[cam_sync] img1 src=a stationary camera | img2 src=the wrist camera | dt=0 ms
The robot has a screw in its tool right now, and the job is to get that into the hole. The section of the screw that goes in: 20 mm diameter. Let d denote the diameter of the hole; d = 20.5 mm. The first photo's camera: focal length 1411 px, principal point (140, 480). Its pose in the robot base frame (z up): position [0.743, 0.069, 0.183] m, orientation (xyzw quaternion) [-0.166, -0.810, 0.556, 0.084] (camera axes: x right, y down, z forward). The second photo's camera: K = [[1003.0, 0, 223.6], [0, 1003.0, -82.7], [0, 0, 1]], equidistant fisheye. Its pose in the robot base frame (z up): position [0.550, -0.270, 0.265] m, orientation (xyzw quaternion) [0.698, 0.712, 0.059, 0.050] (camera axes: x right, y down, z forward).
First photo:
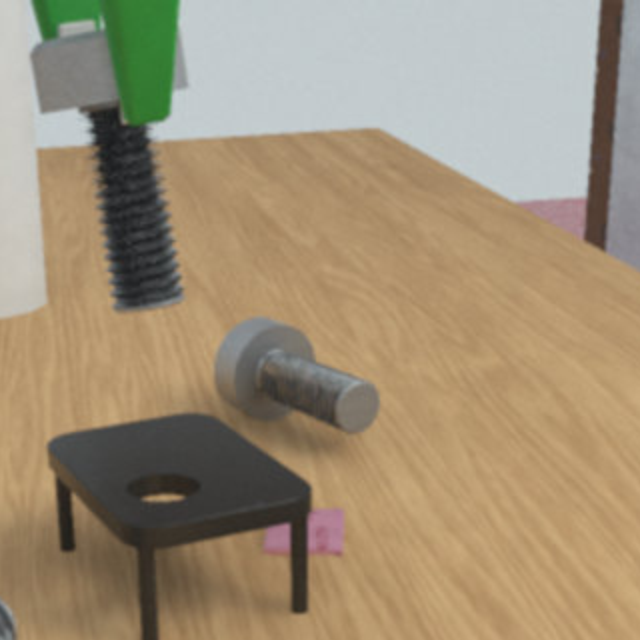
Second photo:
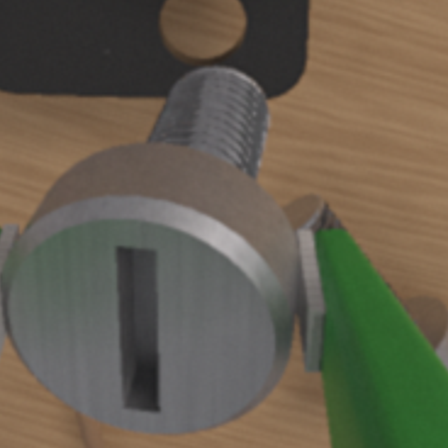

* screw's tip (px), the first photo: (149, 305)
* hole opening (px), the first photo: (163, 487)
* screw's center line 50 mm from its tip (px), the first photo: (116, 110)
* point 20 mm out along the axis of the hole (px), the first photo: (160, 419)
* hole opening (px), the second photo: (202, 24)
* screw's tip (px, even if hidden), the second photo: (218, 113)
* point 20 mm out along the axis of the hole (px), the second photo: (201, 48)
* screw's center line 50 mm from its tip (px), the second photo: (167, 255)
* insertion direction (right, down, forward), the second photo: [-0.01, -0.15, 0.99]
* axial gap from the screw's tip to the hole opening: 53.0 mm
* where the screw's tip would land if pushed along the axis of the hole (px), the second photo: (216, 36)
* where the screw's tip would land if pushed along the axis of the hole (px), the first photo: (158, 493)
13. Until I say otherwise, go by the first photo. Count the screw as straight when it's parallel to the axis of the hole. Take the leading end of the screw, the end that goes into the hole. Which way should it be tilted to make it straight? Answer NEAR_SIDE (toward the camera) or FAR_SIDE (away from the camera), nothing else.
FAR_SIDE
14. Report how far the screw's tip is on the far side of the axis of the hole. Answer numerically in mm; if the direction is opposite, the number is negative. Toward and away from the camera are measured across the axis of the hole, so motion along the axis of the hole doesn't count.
-4.2
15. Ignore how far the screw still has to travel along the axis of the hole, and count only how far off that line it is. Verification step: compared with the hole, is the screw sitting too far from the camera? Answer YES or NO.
NO
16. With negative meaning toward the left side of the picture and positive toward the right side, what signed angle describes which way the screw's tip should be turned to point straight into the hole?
-7°
